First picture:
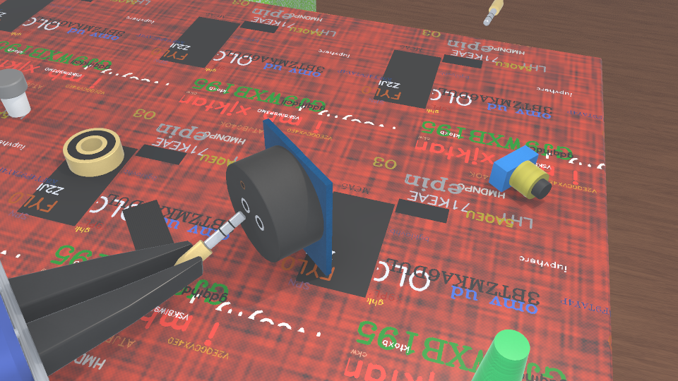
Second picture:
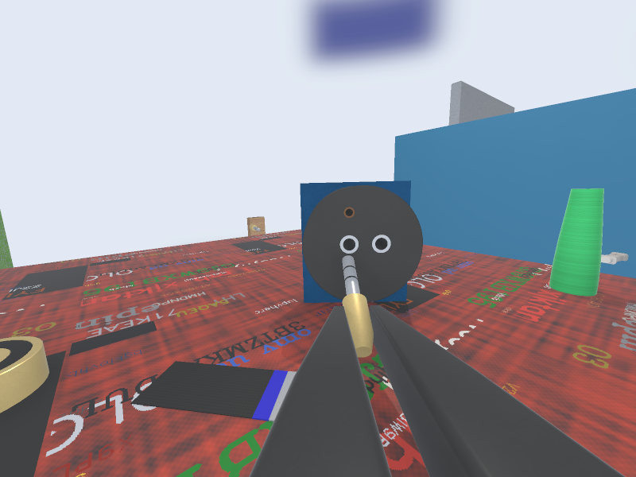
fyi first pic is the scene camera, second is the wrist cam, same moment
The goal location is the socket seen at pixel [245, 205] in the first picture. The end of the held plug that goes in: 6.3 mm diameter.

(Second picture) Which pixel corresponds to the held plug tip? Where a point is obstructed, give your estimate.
(347, 258)
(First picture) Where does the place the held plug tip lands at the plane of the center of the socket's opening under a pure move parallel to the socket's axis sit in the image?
(245, 213)
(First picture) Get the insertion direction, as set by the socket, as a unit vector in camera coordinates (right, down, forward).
[0.82, -0.39, 0.43]
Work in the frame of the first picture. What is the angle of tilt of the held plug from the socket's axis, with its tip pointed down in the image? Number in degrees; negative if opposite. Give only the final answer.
-17
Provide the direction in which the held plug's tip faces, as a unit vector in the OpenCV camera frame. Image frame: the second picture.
[-0.01, -0.57, 0.82]
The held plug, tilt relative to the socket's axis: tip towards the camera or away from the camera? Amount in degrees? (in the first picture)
19° towards
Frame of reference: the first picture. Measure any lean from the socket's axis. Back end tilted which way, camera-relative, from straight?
Away from the camera.
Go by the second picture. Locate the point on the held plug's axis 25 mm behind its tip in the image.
(353, 293)
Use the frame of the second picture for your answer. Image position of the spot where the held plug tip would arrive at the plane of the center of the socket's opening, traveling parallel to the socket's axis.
(347, 258)
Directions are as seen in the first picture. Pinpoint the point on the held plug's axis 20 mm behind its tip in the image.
(218, 235)
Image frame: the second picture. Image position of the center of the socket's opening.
(349, 244)
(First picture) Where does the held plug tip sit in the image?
(243, 214)
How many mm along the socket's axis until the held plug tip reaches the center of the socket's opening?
1.7 mm
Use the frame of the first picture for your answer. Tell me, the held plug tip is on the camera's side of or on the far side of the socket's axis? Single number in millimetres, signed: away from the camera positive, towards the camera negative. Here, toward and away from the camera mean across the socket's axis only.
6.3
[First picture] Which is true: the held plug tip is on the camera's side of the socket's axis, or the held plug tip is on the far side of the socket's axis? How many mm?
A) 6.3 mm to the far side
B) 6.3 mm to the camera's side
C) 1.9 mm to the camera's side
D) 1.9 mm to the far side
A
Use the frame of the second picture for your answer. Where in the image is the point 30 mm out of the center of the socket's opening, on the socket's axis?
(356, 258)
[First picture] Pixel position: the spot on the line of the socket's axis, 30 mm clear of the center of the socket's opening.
(200, 225)
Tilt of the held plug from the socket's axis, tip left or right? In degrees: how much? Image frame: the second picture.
1° left
